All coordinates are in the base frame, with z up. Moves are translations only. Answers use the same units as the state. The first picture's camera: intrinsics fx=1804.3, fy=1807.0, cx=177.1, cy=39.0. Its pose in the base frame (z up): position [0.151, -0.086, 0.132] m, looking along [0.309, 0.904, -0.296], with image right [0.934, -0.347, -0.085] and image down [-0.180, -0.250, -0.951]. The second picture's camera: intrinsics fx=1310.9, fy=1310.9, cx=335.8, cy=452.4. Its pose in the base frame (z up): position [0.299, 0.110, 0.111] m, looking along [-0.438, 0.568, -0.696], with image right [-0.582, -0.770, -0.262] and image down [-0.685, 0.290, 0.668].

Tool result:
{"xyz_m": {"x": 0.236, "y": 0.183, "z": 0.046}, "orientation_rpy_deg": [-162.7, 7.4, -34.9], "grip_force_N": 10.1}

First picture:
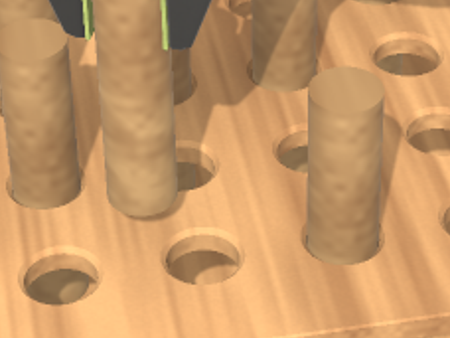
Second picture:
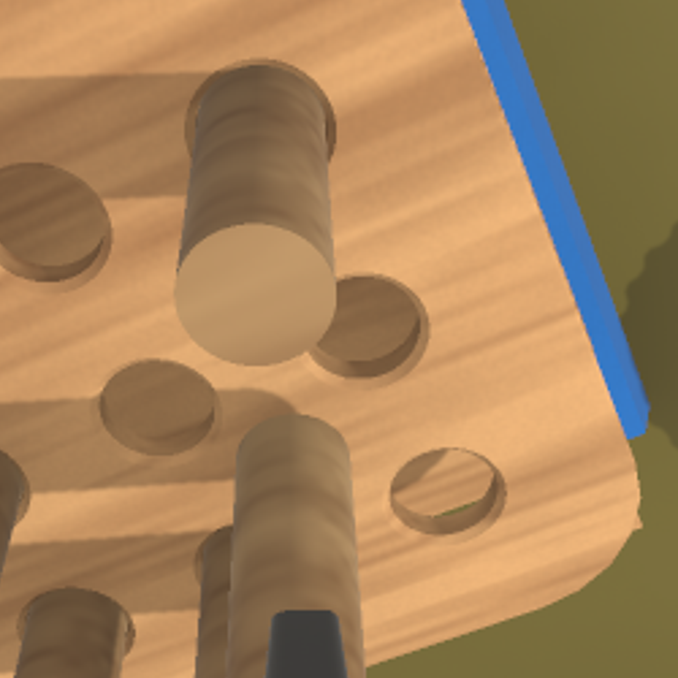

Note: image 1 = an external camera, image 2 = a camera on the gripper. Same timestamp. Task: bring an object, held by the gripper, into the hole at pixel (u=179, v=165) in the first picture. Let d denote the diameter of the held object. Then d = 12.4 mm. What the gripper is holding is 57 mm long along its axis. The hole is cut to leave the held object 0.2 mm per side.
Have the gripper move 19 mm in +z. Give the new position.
{"x": 0.236, "y": 0.183, "z": 0.065}
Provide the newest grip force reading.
10.1 N
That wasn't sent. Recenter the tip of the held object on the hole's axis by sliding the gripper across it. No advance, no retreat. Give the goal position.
{"x": 0.247, "y": 0.193, "z": 0.050}
